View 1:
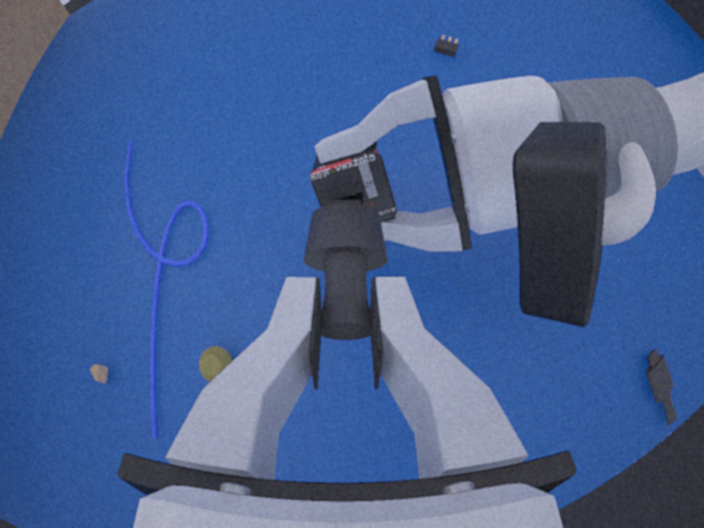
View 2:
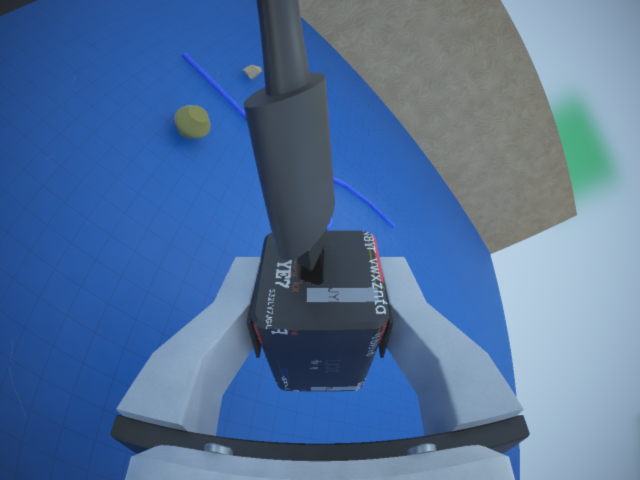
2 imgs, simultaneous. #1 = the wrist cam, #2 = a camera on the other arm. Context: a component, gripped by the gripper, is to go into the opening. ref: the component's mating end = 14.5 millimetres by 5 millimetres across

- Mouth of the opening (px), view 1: [349, 203]
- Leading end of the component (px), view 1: [345, 204]
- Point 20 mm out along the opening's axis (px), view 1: [351, 218]
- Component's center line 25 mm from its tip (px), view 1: [345, 230]
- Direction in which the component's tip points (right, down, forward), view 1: [-0.02, -0.58, 0.81]
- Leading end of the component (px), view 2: [312, 252]
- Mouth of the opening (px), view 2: [310, 261]
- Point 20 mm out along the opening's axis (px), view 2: [308, 205]
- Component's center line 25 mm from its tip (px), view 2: [301, 174]
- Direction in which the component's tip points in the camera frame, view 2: [0.09, 0.75, 0.65]
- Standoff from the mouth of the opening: 2 mm
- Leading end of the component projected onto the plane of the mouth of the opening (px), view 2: [312, 256]
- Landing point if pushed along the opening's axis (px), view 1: [345, 203]
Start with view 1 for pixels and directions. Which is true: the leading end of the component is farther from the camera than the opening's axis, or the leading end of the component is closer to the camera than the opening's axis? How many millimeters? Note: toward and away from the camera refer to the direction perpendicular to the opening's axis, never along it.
0 mm
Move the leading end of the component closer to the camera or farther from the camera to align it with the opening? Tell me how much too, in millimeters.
0 mm
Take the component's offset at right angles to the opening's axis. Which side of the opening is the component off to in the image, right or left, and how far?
Left, 2 mm
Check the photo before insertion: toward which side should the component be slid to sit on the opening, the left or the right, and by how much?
The right, 2 mm
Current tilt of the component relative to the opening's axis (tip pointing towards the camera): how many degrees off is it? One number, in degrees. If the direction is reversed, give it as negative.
6
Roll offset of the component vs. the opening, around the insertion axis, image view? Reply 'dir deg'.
cw 18
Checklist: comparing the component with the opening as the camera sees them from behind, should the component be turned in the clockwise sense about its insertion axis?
No
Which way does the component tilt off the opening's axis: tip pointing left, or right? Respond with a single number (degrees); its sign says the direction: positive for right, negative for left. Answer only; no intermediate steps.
2
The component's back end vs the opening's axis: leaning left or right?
Left
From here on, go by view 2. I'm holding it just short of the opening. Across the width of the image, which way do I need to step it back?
To the left.
